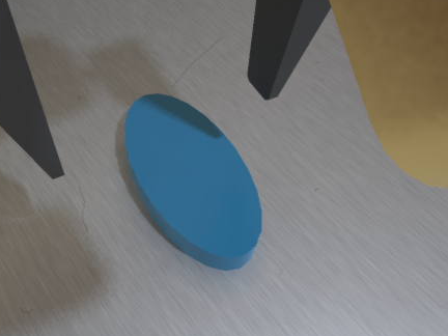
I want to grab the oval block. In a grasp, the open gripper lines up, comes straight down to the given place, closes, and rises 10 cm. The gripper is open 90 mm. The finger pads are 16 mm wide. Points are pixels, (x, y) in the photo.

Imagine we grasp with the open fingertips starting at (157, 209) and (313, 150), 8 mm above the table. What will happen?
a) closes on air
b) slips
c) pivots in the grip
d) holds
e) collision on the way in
e
